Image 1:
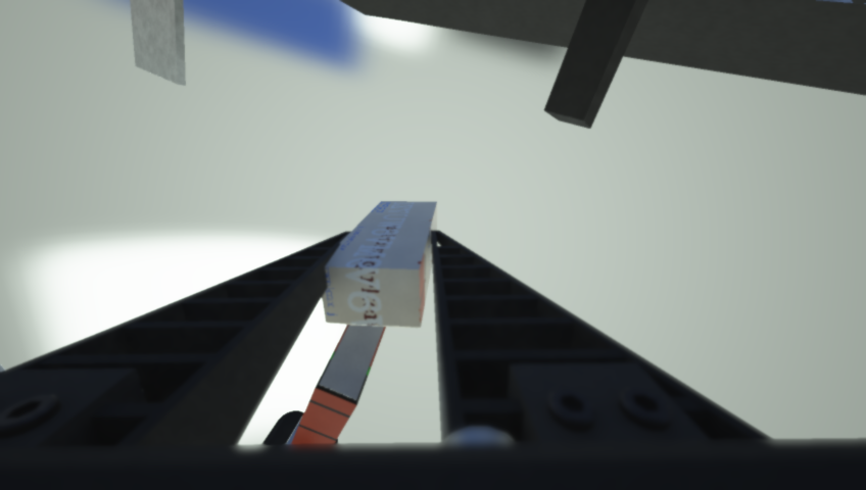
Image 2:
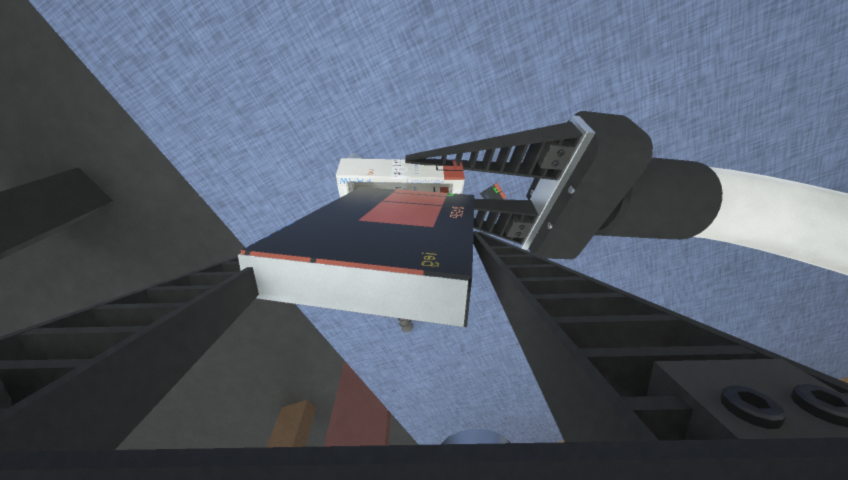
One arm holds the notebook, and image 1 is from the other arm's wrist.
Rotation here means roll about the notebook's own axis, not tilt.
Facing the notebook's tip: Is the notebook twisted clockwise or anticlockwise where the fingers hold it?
Anticlockwise

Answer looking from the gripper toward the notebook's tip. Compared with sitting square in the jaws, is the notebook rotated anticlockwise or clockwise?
Clockwise

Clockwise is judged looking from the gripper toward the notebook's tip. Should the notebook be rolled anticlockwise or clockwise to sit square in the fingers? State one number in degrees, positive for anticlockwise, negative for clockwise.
+3.5

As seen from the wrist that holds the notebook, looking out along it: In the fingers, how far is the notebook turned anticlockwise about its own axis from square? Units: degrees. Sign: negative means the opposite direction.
-3.5
